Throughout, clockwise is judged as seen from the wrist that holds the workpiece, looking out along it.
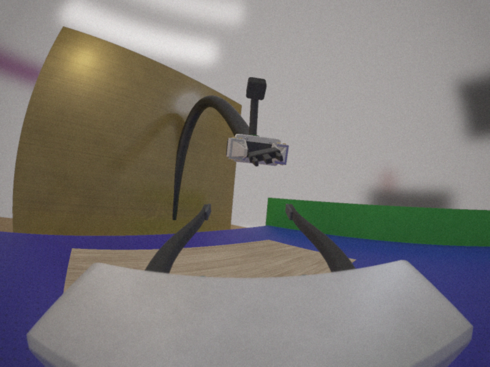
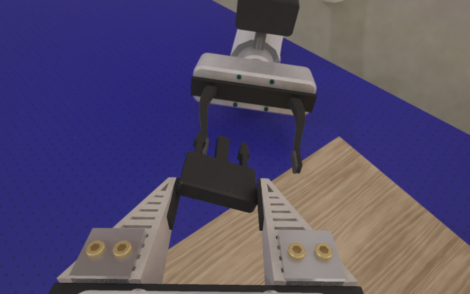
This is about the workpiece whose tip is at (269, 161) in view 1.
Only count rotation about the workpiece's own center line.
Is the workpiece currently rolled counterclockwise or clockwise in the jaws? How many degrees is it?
18.8° clockwise
